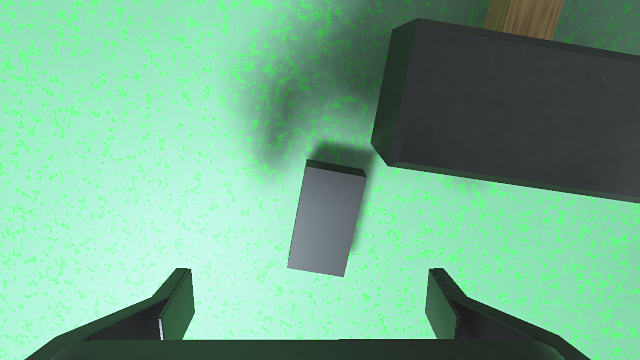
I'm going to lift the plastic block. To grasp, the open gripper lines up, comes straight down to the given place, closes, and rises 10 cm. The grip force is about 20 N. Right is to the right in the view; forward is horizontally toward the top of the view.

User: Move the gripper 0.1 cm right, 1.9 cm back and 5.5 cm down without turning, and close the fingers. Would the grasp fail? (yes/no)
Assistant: no
